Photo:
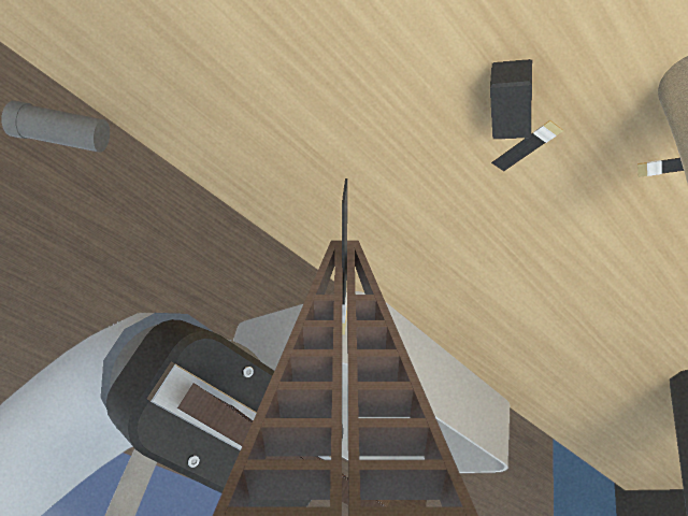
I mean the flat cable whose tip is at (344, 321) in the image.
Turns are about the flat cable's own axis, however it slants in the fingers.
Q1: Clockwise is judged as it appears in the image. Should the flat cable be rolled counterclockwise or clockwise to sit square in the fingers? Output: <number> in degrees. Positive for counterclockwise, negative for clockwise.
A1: 4
